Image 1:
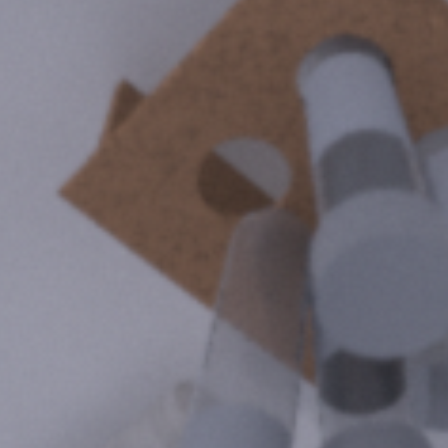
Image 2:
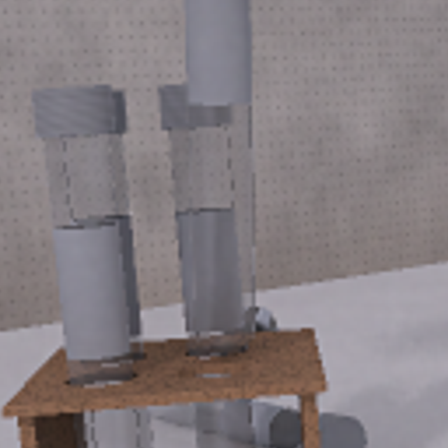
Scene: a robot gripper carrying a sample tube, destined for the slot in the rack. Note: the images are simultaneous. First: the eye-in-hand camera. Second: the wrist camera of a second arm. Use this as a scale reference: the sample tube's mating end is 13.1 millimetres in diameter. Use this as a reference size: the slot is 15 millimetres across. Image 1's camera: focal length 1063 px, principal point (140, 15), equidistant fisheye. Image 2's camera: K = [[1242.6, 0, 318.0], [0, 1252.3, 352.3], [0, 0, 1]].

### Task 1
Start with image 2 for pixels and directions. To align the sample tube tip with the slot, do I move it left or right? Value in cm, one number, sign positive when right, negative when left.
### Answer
-0.30

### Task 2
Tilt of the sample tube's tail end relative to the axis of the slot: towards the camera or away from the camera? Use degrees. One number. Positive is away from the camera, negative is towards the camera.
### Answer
-5

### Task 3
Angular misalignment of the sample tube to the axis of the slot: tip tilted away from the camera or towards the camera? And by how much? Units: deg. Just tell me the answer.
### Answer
Away, 5 degrees

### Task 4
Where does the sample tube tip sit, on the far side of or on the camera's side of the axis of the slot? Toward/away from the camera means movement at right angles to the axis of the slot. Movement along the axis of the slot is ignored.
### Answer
Far side

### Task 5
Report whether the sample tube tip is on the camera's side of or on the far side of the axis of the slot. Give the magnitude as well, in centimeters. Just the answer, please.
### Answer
Far side, 0.88 cm

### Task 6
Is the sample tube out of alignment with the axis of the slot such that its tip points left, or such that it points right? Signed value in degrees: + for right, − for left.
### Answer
-3

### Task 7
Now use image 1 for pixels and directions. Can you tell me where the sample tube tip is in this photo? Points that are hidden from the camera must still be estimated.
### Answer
(275, 228)

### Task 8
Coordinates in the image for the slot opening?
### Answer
(244, 180)

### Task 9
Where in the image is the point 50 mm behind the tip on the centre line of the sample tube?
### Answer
(239, 434)

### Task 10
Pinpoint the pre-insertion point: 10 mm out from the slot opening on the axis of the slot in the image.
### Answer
(244, 211)

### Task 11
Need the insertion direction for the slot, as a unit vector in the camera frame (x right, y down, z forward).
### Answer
[0.09, -0.33, 0.94]

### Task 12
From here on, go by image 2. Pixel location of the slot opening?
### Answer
(212, 370)

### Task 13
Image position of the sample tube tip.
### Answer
(225, 353)

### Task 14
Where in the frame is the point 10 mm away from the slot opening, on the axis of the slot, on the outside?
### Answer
(208, 322)

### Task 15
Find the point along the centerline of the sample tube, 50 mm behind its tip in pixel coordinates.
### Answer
(220, 113)

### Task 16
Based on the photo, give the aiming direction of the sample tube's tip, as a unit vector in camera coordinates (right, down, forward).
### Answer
[0.00, 0.97, 0.25]

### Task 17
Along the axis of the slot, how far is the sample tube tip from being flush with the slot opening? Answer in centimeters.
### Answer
0.17 cm

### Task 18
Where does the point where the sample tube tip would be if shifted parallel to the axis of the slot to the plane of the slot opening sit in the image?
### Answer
(226, 361)

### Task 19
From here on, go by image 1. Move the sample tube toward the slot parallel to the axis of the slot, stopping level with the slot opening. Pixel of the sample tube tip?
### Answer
(274, 223)
